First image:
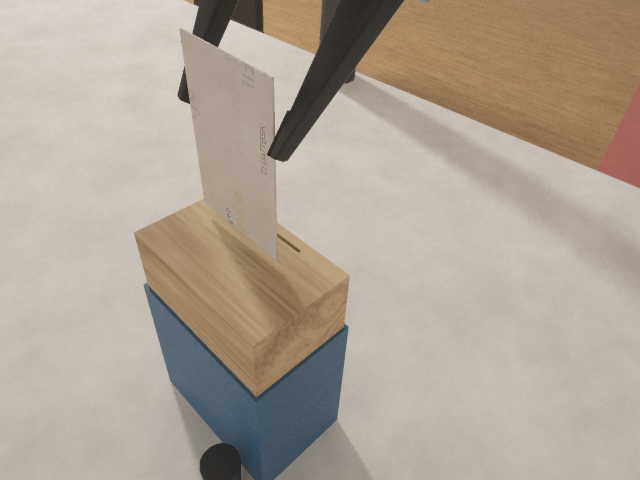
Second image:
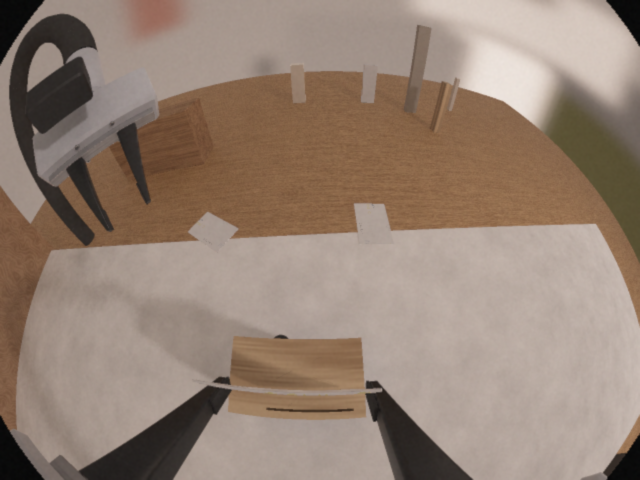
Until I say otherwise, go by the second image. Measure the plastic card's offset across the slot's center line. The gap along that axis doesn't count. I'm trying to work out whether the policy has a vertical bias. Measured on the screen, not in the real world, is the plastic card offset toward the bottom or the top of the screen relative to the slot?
Top

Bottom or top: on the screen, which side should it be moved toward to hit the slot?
bottom

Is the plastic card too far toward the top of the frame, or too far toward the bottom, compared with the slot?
Too far toward the top
